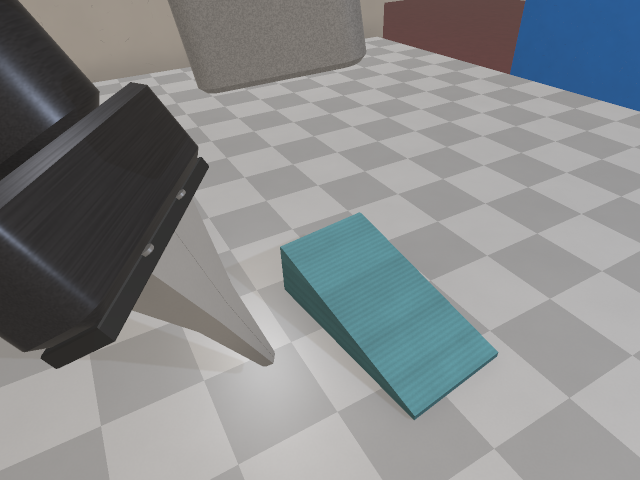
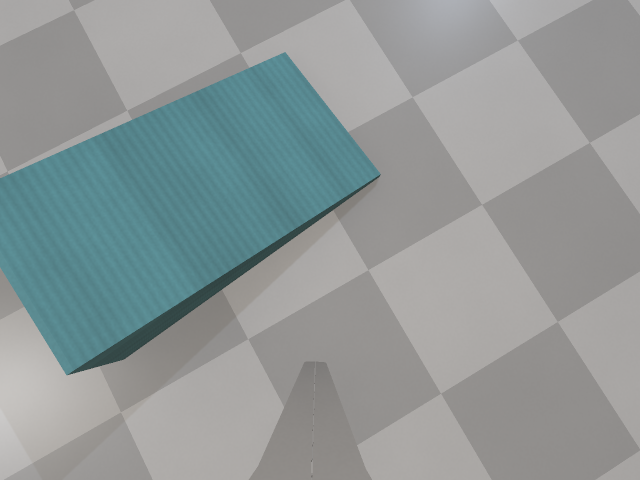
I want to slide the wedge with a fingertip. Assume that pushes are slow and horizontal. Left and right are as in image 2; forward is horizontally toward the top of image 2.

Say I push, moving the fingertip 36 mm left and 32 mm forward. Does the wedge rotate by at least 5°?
No
